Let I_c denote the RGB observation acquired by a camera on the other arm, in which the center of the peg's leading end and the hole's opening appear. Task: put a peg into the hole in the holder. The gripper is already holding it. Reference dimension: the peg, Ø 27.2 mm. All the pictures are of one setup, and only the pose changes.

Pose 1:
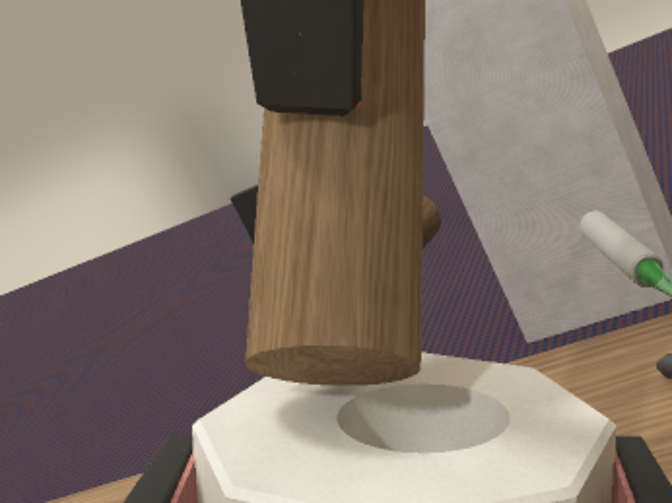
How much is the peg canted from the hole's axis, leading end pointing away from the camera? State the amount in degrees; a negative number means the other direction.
-34
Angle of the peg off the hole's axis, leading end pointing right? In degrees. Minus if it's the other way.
-2

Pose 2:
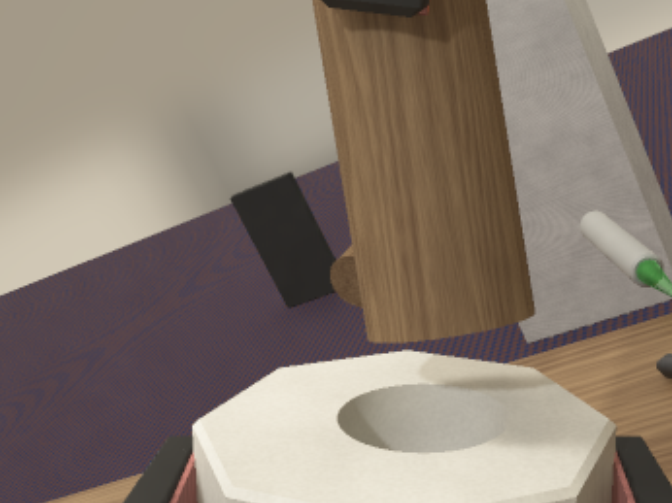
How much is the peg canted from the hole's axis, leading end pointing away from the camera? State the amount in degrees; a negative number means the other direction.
-11
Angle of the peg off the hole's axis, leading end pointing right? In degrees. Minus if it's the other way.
9

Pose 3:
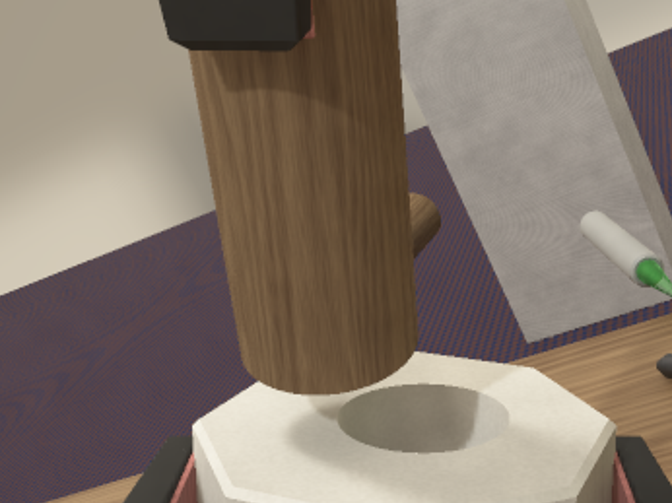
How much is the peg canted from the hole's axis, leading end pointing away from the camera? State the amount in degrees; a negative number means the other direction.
16
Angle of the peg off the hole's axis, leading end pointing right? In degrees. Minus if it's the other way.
4

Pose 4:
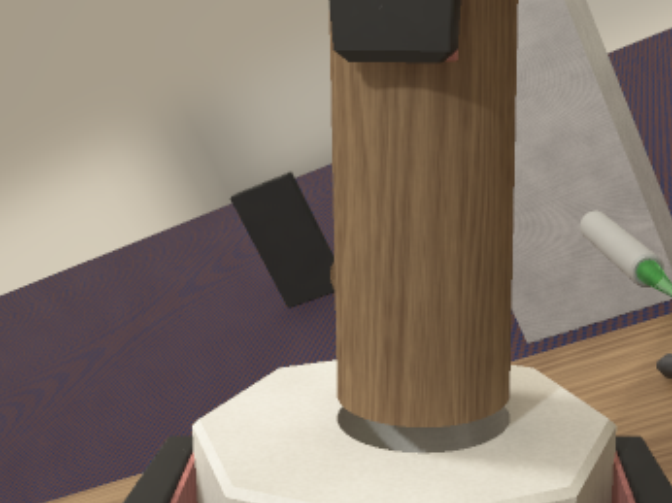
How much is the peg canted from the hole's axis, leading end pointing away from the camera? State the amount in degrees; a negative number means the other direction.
0
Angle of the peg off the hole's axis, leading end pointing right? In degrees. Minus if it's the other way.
0

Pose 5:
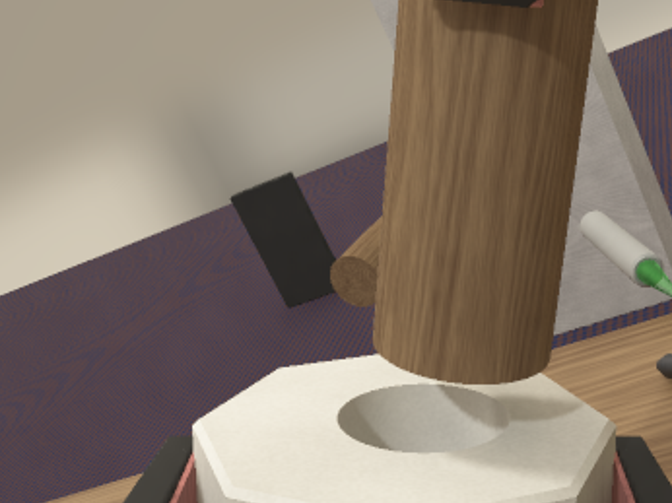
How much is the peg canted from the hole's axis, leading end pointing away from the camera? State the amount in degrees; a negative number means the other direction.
4
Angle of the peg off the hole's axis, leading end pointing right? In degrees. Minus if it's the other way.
-5
